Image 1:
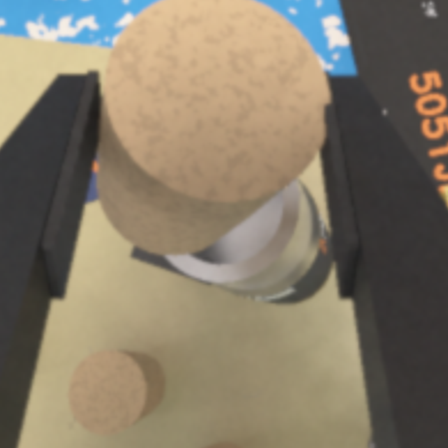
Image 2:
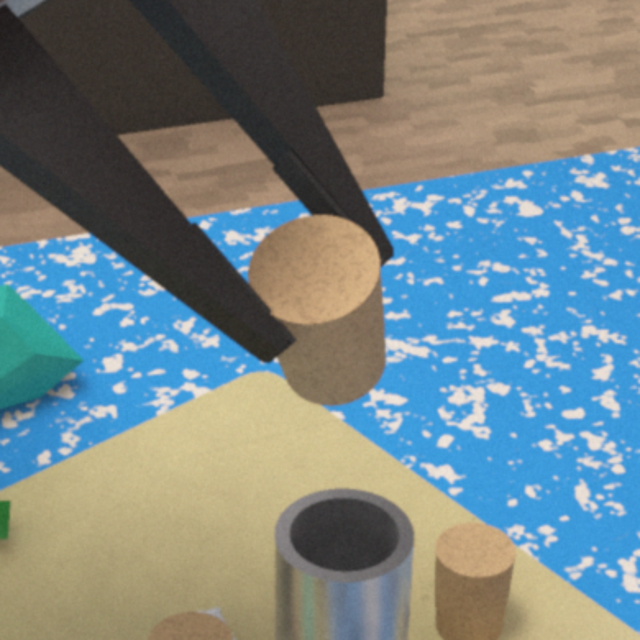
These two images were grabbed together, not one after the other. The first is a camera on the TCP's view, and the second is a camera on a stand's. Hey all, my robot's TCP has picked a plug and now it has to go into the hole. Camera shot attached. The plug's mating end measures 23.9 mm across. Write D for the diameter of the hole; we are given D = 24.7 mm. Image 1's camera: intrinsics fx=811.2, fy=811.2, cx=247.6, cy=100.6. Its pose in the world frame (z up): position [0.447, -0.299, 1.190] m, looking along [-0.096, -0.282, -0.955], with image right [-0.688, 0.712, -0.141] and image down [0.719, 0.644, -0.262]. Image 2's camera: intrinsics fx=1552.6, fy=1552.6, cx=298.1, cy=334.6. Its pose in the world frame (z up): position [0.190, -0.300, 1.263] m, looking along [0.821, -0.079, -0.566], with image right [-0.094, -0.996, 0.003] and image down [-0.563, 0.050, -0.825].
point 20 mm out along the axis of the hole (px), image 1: [203, 186]
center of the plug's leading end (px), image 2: [334, 360]
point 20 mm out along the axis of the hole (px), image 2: [346, 464]
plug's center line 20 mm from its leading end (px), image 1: [197, 134]
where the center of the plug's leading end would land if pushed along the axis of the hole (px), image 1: [224, 220]
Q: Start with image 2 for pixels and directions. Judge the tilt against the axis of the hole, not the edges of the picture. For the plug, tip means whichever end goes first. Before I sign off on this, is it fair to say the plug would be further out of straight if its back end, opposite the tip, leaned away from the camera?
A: No
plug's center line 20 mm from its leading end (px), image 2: [322, 307]
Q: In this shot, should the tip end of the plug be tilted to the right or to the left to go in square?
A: It should be tilted to the left.
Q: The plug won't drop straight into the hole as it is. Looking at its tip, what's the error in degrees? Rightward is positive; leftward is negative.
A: +7°
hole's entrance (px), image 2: [344, 533]
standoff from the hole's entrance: 0.0460 m
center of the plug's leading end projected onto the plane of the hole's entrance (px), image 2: [330, 527]
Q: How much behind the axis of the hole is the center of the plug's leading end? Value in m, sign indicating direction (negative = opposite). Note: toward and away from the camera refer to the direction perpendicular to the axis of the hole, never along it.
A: 0.0019
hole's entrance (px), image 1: [222, 202]
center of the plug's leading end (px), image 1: [171, 182]
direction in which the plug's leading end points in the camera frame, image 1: [-0.25, 0.39, 0.89]
